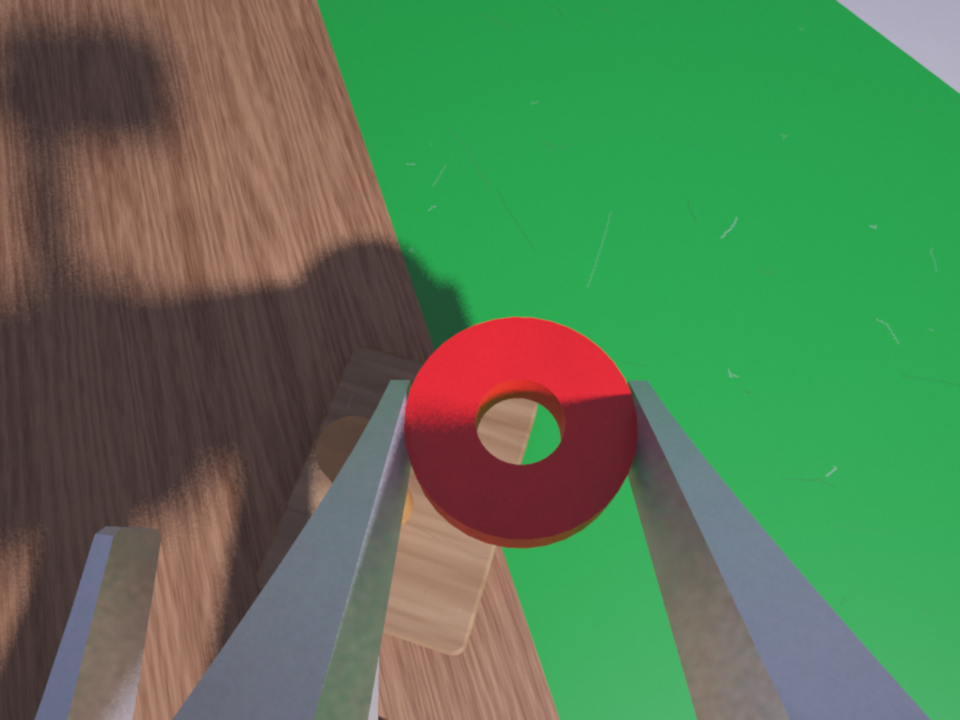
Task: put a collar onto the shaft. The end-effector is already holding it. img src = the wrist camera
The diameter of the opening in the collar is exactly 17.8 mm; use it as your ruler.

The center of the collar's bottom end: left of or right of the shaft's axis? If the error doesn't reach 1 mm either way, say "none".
Right
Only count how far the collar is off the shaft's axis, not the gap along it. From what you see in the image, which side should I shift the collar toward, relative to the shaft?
The left
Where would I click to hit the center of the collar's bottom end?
(518, 437)
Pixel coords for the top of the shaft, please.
(350, 449)
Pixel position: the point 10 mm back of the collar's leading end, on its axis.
(520, 422)
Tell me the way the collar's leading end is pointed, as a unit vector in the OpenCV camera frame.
[0.02, 0.40, 0.92]
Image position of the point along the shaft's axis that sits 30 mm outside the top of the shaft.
(318, 401)
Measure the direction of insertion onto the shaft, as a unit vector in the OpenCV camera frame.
[0.01, 0.40, 0.92]
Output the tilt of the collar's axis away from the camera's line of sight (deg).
18
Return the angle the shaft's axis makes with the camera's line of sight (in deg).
20
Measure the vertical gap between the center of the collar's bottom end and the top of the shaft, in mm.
1
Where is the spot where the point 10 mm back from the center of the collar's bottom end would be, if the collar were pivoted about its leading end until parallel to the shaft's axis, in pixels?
(520, 422)
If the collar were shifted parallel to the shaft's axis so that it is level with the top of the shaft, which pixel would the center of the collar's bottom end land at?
(518, 439)
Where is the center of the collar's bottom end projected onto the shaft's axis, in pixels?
(349, 447)
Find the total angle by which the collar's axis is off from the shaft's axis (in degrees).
0
